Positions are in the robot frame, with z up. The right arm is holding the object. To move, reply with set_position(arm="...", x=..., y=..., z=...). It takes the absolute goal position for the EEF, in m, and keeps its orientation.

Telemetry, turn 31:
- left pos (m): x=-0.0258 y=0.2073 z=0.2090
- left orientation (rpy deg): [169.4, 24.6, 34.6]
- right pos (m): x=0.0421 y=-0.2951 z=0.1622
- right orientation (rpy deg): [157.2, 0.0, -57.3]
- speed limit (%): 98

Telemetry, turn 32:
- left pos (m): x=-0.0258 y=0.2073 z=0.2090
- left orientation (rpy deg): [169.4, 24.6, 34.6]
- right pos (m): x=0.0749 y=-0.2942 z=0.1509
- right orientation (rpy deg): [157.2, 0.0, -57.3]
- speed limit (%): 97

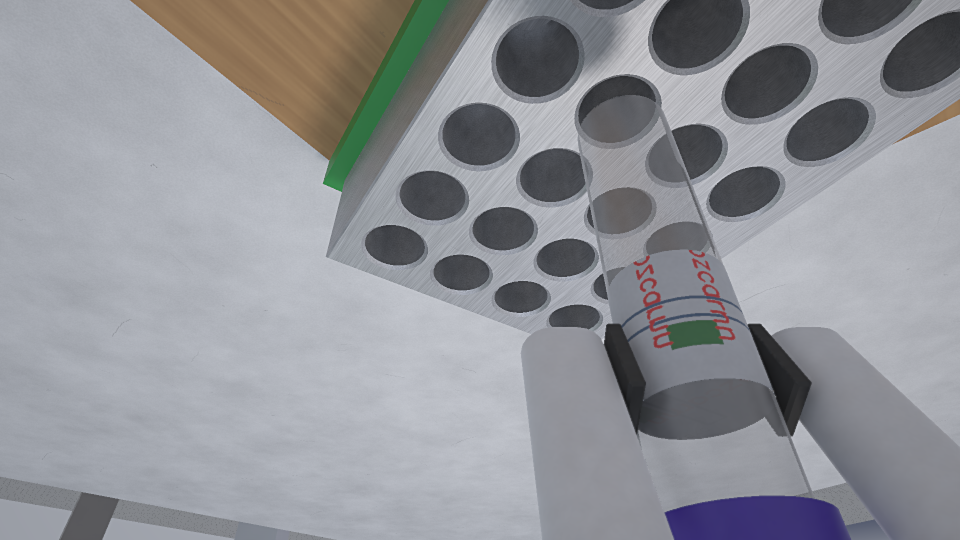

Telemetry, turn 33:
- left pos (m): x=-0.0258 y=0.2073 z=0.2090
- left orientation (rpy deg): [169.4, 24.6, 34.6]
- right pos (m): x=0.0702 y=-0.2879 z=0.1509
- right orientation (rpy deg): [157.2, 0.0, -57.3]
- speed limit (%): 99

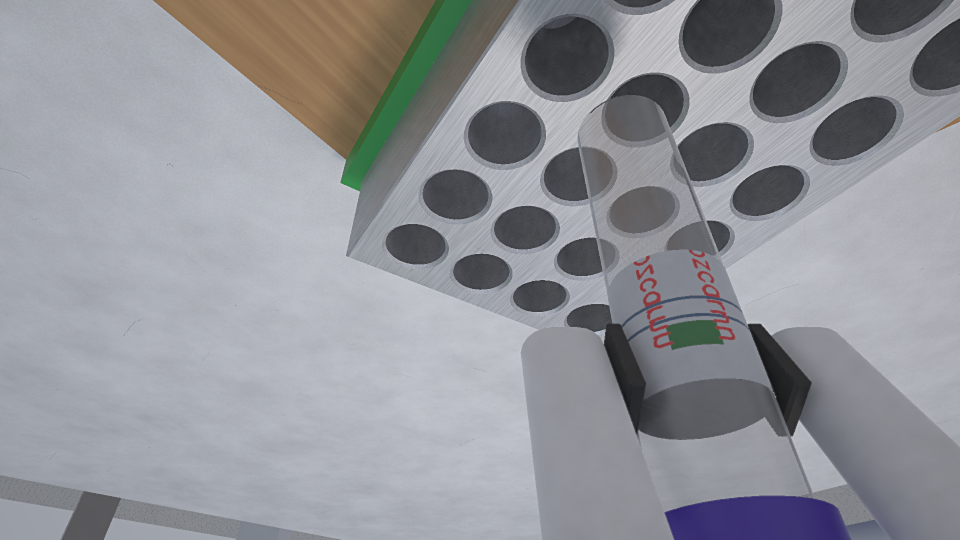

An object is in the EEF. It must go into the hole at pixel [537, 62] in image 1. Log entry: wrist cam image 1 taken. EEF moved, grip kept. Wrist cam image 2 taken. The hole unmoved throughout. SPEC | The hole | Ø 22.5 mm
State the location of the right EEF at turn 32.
x=0.0749 y=-0.2942 z=0.1509
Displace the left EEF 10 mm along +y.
set_position(arm="left", x=-0.0258, y=0.2173, z=0.2090)
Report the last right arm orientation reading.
[157.2, 0.0, -57.3]
